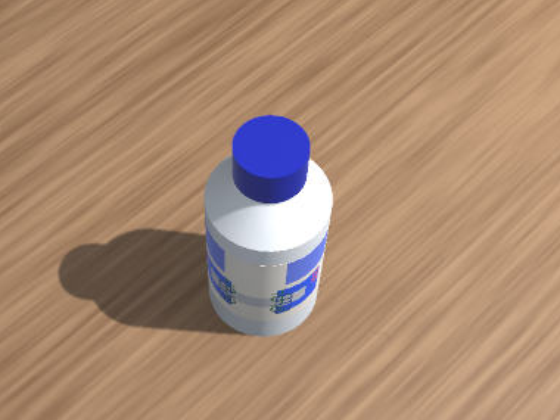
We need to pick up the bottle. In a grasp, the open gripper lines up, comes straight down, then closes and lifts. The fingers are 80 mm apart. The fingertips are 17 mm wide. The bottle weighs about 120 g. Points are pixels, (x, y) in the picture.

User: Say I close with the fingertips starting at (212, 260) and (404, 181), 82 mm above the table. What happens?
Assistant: It slips out as the fingers close.
